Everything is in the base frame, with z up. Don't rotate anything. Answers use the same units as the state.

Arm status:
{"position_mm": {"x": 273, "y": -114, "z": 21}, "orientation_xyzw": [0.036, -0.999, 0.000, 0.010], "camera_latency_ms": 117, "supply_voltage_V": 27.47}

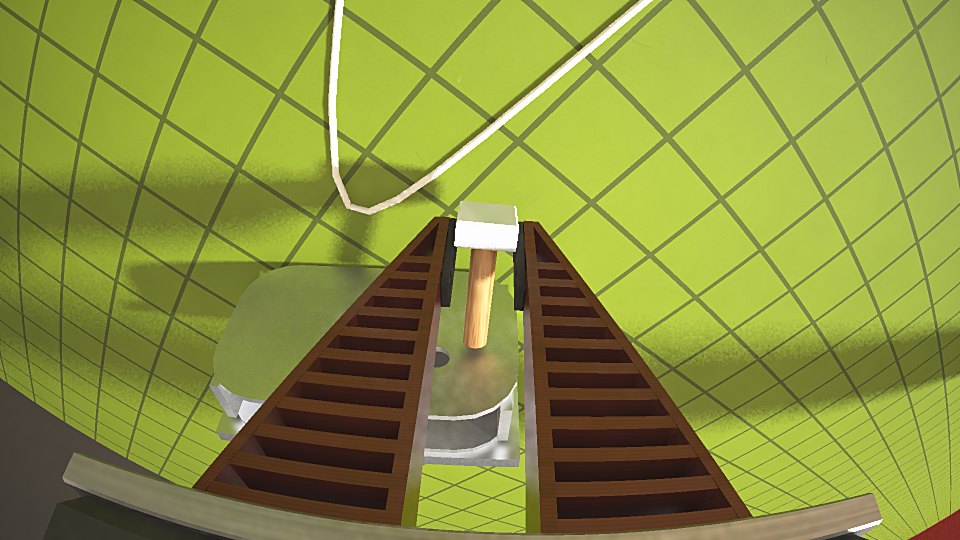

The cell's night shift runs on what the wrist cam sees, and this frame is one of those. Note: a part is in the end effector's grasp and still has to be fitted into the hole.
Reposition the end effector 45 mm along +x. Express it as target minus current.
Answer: {"x": 45, "y": 0, "z": 0}

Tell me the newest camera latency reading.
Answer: 117 ms
